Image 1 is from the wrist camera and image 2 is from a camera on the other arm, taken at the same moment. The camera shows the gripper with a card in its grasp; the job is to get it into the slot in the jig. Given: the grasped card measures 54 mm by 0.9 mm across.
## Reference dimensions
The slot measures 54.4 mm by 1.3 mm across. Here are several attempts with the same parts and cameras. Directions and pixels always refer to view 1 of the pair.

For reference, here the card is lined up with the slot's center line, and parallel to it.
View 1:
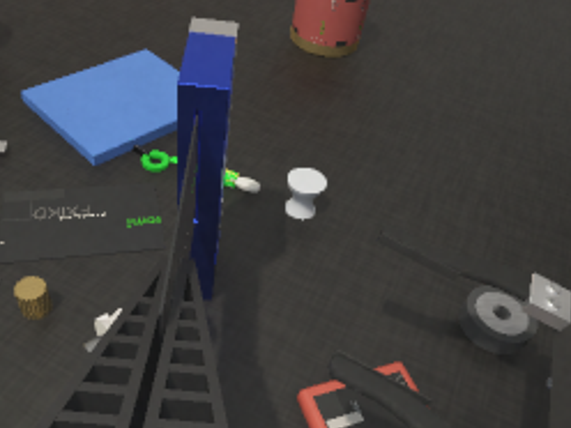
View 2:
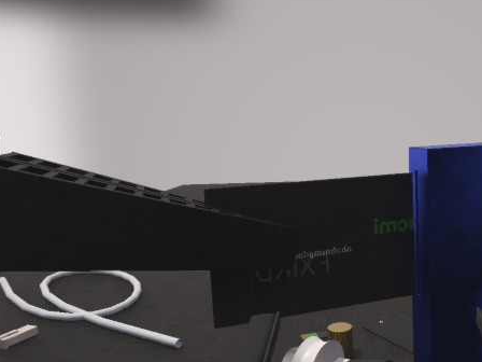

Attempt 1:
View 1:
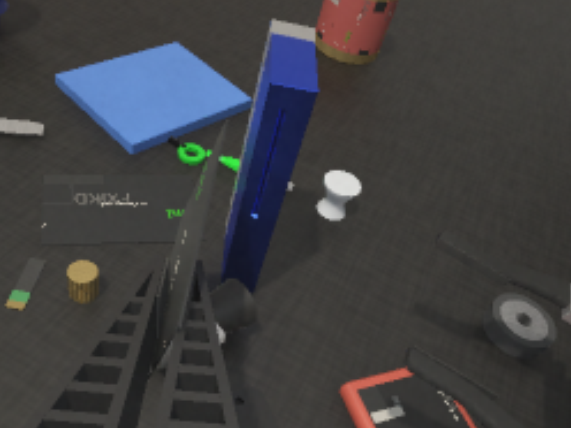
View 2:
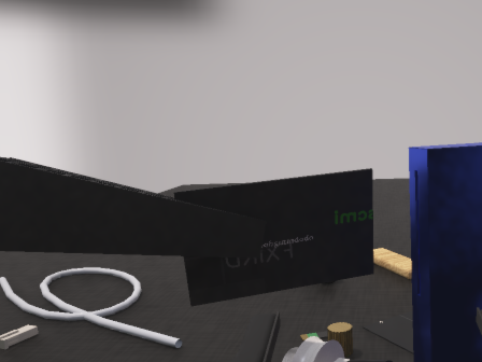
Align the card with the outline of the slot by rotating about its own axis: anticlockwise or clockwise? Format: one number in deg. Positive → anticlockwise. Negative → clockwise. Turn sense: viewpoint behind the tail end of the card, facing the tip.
+12
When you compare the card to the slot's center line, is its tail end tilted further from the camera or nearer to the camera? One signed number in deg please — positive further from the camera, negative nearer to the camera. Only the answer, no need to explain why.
+2
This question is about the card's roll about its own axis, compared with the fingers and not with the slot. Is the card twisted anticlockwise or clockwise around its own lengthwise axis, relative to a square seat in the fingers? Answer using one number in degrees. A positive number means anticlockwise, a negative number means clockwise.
-17
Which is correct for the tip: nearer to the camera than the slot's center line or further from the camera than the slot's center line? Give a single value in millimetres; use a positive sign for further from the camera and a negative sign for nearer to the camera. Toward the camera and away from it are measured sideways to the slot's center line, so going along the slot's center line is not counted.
-4.0
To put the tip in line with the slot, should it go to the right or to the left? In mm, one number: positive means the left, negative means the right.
-25.0
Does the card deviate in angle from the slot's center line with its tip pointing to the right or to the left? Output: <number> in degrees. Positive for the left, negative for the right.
-4
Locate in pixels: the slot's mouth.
(267, 168)

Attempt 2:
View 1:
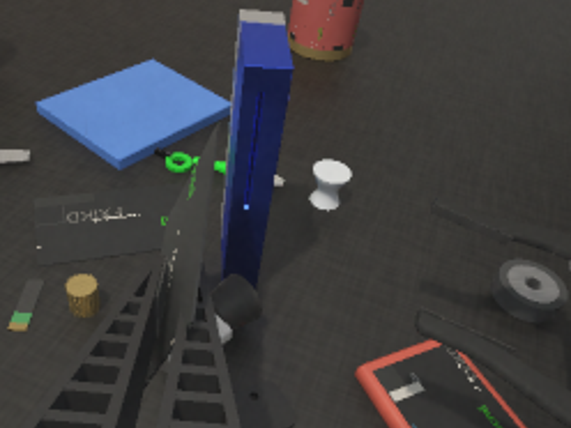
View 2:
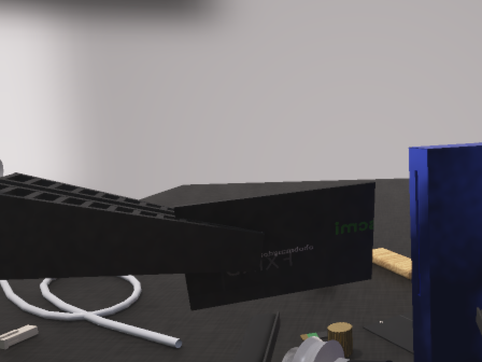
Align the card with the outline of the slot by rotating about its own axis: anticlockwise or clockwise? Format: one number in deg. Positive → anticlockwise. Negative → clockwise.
+20
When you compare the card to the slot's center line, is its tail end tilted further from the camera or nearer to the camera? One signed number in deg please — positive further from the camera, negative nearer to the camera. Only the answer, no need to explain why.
+2
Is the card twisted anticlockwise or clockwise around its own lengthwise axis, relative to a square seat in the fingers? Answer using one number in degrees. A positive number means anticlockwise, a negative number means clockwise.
-20
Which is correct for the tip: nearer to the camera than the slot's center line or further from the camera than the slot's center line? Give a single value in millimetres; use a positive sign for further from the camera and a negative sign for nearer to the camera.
+1.0
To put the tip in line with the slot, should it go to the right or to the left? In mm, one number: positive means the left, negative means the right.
-24.4
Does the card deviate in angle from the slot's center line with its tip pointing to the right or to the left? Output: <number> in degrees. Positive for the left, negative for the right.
-5
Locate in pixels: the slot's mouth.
(253, 155)

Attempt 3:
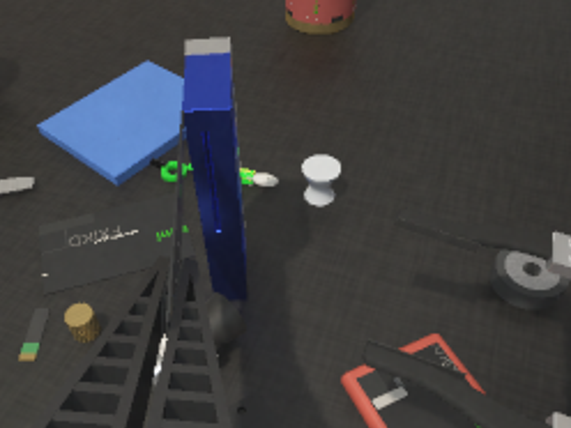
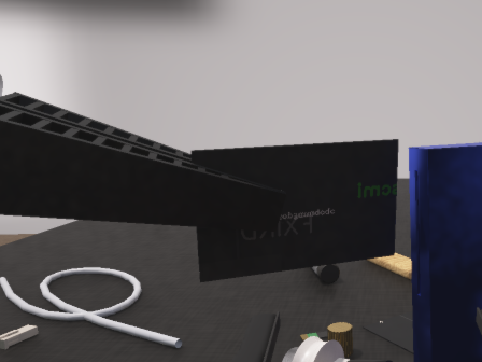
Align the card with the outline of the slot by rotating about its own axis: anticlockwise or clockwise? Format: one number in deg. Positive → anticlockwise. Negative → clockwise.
+9
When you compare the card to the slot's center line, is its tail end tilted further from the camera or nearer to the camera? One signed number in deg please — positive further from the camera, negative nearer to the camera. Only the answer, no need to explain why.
0
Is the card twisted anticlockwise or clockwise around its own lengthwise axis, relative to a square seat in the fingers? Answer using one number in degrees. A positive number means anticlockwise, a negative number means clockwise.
0
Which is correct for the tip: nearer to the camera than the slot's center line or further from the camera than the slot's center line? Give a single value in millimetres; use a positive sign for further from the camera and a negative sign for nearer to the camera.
-12.8
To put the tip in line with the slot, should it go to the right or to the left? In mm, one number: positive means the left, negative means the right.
-12.2
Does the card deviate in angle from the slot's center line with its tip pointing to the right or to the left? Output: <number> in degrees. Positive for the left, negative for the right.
0
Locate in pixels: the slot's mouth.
(212, 186)

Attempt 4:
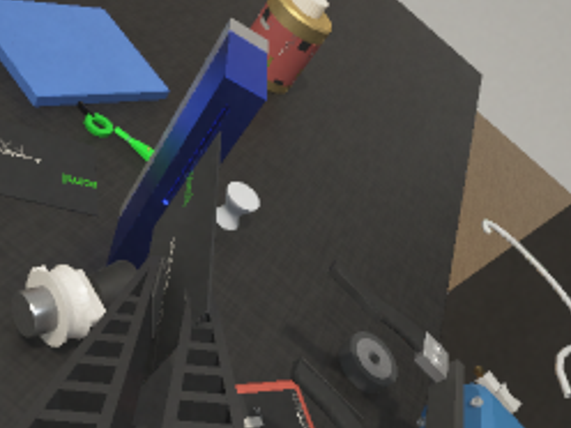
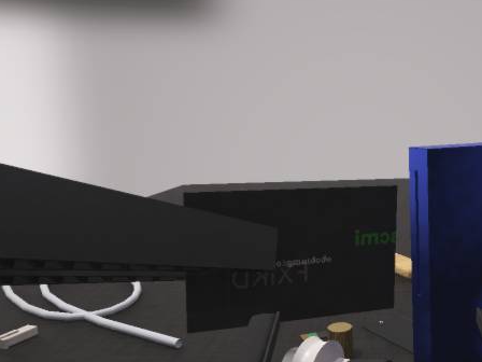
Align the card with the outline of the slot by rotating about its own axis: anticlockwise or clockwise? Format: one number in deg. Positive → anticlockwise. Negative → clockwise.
+1
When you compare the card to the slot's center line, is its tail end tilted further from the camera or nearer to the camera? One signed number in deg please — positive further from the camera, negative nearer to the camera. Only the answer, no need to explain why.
-3
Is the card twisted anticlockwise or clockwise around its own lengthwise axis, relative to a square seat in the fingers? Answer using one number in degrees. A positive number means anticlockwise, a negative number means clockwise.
-27
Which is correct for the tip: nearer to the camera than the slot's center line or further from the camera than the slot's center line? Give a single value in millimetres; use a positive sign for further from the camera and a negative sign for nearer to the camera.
+4.4
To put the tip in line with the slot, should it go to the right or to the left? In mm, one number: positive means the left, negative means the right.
-2.0
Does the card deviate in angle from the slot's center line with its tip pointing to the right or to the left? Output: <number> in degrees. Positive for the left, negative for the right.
+1
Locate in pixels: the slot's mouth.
(194, 158)

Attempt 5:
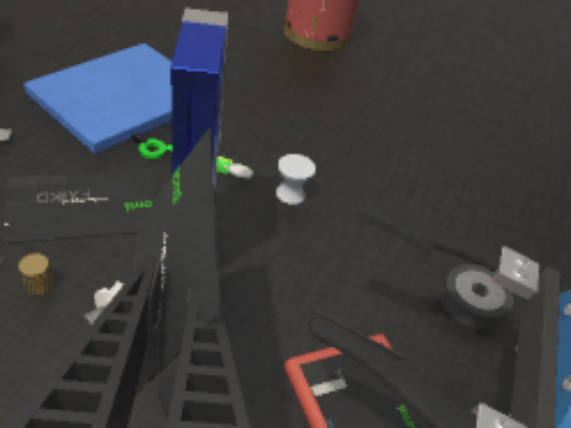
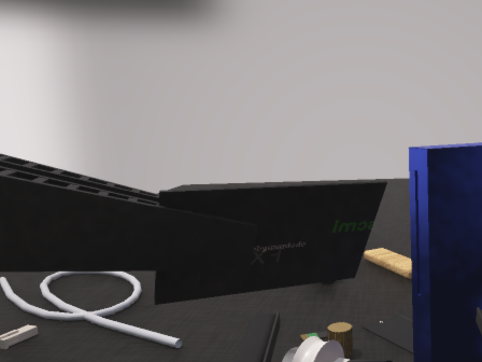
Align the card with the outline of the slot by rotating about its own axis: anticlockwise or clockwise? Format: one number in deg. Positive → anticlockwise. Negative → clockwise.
+31
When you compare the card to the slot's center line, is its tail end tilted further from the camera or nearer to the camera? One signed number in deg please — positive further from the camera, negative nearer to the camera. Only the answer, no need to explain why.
-4
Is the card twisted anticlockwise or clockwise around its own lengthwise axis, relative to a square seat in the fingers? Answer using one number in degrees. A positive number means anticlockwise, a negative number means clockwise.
-30
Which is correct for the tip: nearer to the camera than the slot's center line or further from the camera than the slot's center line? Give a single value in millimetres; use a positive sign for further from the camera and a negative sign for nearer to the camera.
-1.4
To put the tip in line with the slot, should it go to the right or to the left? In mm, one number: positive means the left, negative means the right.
-4.6
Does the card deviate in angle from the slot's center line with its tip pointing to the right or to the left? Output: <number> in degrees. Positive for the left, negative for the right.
+6
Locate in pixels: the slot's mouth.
(188, 151)
